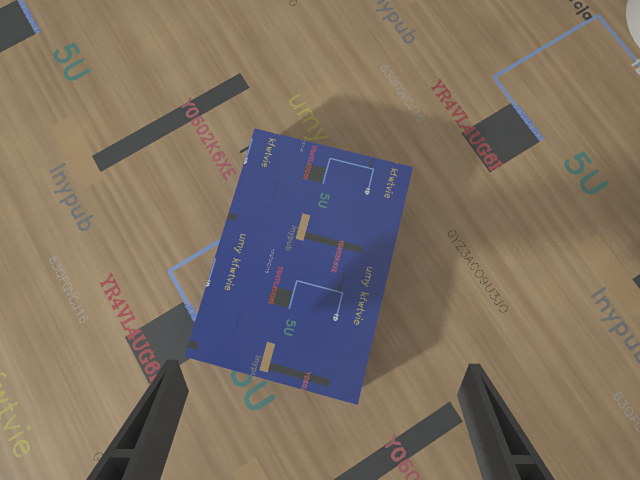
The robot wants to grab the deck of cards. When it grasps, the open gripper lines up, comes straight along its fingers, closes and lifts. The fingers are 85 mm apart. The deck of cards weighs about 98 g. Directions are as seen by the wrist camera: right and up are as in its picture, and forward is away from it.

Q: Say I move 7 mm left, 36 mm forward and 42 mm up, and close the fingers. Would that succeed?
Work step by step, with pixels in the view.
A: Open fingertips: [198, 238] and [409, 240]
Their height above the table: 17 mm
Way in: clear.
The fingers overlap it by 11 mm from their tips.
Width at the pads: 73 mm
Once gripped, the pads press on it about 20° from head-on.
Weight: about 98 g
Center of mass: [304, 260]
The pads can hold that.
Answer: Yes.

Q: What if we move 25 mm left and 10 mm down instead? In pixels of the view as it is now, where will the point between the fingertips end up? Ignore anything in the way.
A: [240, 412]

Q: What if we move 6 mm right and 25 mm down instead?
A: [342, 459]

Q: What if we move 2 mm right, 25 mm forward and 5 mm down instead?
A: [326, 365]

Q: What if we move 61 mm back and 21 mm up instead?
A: [325, 392]
